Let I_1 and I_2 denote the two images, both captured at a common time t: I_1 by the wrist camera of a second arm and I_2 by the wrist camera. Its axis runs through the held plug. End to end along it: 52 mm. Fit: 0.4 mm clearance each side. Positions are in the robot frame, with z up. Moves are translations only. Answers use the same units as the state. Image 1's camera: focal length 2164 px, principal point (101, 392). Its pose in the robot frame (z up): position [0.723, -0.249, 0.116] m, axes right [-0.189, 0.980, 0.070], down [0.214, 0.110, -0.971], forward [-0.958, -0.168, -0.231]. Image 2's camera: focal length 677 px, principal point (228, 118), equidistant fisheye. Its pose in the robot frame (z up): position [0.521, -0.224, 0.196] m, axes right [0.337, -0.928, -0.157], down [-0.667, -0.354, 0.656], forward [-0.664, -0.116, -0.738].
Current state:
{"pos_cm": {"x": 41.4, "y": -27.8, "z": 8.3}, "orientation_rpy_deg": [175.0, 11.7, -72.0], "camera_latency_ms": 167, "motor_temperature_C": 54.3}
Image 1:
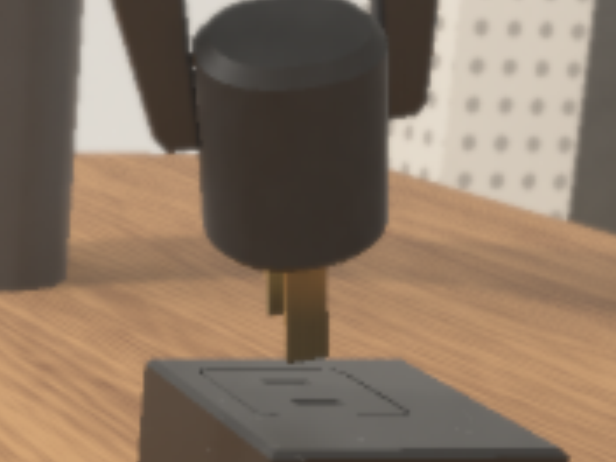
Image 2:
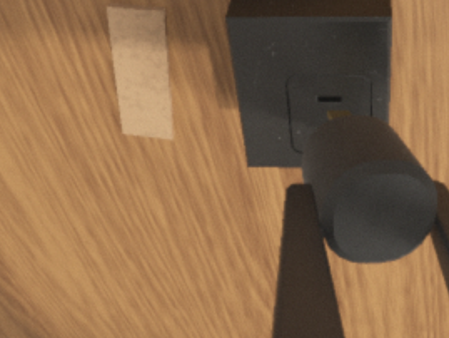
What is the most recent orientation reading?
[175.0, 11.7, -72.0]
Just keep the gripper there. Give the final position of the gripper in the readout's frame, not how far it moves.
{"x": 41.4, "y": -27.8, "z": 8.3}
